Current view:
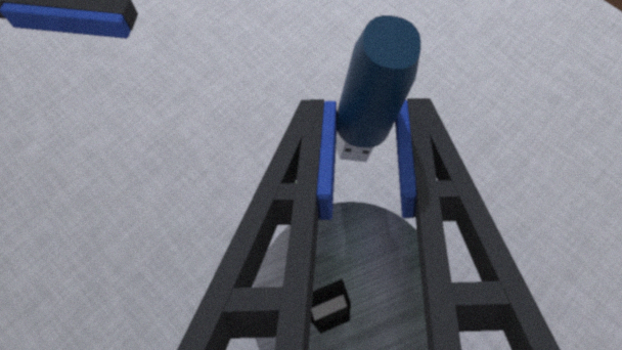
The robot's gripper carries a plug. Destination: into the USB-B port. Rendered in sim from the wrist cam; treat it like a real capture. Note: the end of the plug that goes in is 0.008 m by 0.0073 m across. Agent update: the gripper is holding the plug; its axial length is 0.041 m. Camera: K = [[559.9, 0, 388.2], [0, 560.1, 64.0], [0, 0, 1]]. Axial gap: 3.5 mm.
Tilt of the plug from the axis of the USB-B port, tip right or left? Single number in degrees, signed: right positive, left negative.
-9

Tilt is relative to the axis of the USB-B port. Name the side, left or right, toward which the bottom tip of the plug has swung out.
left

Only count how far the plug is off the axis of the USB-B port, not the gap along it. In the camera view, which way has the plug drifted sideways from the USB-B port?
To the right

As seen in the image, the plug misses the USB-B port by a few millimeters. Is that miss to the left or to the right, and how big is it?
To the right, 3.9 mm

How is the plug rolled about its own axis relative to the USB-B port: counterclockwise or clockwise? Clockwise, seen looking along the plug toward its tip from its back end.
clockwise

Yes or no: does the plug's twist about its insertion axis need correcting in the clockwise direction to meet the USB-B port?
No

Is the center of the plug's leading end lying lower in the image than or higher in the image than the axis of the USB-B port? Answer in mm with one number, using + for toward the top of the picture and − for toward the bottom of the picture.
31.2

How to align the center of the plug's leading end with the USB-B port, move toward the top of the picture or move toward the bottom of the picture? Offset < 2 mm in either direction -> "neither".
down

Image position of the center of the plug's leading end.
(354, 144)

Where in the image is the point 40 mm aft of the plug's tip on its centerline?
(391, 45)

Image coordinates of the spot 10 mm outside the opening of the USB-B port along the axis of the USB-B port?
(325, 299)

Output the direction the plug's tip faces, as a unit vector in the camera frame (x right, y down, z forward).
[-0.19, 0.50, 0.85]

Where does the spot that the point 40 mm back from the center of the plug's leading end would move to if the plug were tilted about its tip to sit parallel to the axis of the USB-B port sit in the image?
(350, 43)

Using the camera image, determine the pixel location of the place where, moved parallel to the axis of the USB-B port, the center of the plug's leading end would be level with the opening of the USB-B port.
(354, 151)
